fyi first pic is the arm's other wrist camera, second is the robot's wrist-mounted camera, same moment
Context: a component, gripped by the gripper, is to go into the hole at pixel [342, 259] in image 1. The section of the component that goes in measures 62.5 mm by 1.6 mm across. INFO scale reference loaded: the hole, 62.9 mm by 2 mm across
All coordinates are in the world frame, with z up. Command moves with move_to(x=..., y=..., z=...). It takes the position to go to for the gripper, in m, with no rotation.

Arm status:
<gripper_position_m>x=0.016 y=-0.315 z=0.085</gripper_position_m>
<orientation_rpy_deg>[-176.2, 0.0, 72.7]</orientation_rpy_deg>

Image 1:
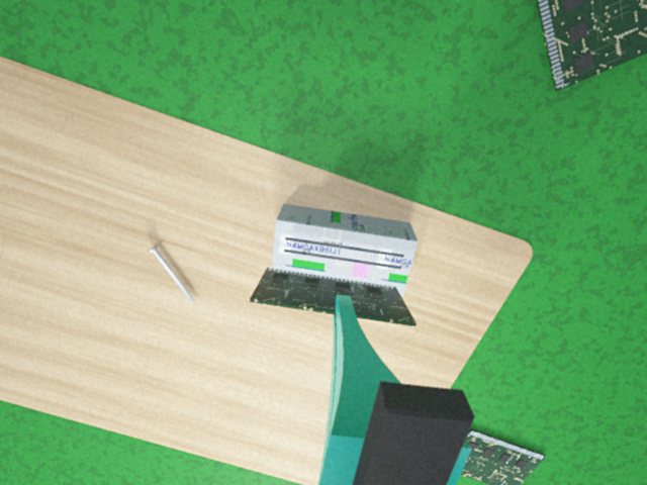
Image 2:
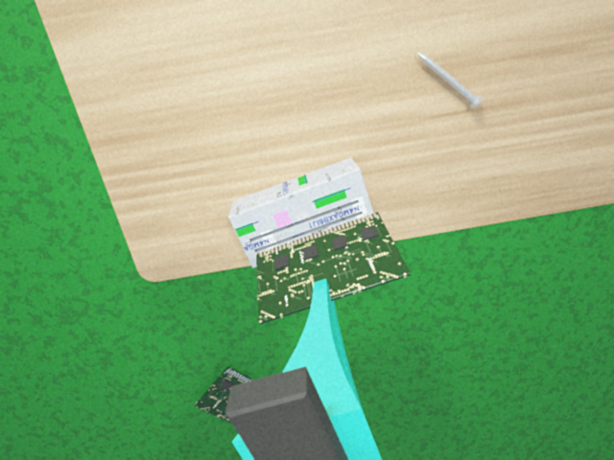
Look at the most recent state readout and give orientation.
[-176.2, 0.0, 72.7]
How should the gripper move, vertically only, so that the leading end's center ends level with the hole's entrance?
move_to(x=0.016, y=-0.315, z=0.063)
